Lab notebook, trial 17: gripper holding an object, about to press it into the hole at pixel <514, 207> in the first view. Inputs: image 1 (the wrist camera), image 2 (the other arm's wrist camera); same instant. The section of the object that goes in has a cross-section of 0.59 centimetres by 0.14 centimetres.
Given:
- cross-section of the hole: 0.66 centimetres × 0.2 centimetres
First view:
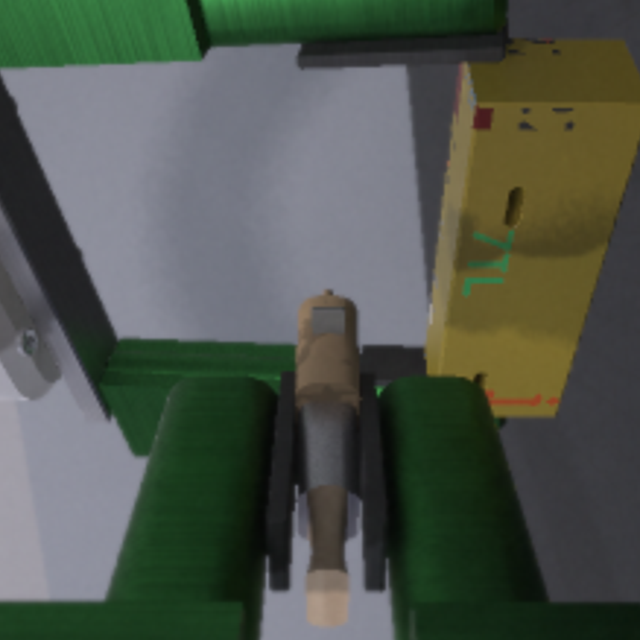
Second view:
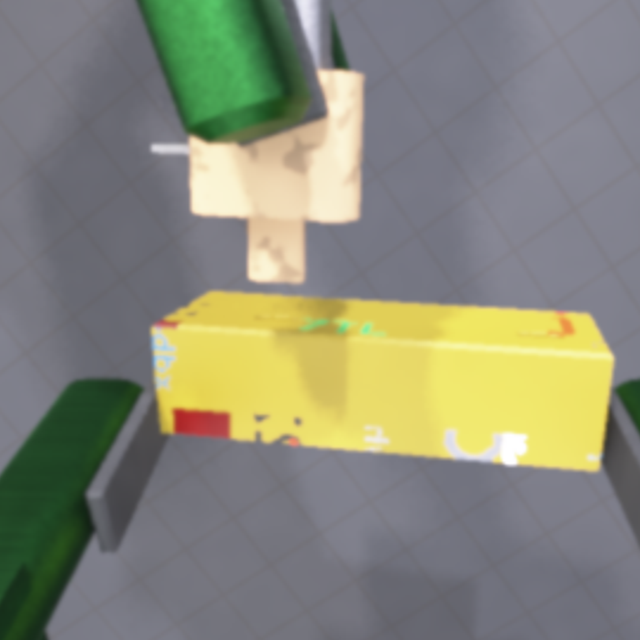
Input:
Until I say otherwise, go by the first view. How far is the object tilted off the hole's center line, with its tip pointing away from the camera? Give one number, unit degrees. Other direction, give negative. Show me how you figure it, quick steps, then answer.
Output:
If it were straight, the object would be seen about 45° from end-on
It's seen about 45° from end-on
Its tail end leans 45 - 45 = 0°
Answer: 0
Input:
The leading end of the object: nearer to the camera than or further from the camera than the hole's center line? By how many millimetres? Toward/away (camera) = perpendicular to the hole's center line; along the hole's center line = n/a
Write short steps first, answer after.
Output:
The first view: tip at x=328, y=303, hole at x=514, y=207
The second view: tip at x=276, y=280, hole at x=277, y=318
Let g be the gap along the axis, d the offset away from the first view's camera, and s the offset to the right in the first view
s ≈ -25.6 mm
In the first view it looks 6.2 mm out along the axis: 0.64 g + 0.76 d + 0.13 s = 6.2
In the second view it looks 3.9 mm out along the axis: 0.97 g - 0.03 d + 0.26 s = 3.9
Solving: g = 11.0 mm, d = 3.3 mm
Answer: Further, 3.3 mm
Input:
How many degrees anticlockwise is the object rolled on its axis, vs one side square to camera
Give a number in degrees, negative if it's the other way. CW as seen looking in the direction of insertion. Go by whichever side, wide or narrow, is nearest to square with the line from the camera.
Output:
0
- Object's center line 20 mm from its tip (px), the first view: x=327, y=427
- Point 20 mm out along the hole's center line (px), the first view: x=539, y=314
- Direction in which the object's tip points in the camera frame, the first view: [0.00, -0.74, 0.68]
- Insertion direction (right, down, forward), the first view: [0.00, -0.73, 0.69]
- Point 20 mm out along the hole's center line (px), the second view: x=274, y=173
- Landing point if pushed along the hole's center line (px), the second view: x=278, y=379
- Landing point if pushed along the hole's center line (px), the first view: x=328, y=248
